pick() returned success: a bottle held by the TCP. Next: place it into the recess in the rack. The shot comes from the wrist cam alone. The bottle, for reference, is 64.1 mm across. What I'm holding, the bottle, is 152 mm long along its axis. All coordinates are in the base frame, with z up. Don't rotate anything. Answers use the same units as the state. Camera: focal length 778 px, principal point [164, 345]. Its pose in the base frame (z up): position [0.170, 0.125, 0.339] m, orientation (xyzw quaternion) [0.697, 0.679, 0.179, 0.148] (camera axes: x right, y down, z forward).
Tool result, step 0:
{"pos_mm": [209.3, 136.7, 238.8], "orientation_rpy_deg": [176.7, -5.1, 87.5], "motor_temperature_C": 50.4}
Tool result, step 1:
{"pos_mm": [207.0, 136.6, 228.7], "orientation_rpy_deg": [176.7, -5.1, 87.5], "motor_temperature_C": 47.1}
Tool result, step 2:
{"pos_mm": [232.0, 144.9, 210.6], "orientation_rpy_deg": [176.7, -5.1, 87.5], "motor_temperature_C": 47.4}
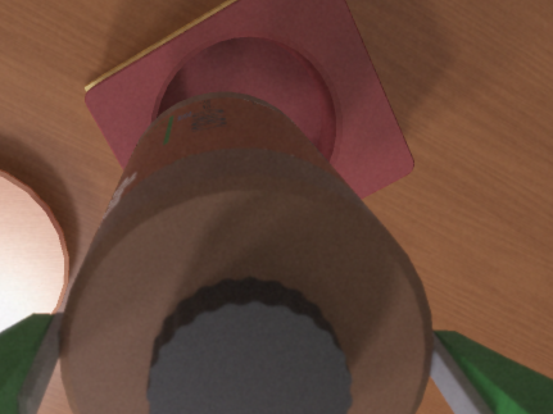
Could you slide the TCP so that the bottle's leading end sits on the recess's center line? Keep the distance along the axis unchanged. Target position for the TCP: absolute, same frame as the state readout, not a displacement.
[218.4, 157.0, 210.0]

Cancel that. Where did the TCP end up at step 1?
[207.0, 136.6, 228.7]

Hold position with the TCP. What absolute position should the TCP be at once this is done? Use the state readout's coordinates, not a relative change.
[232.0, 144.9, 210.6]
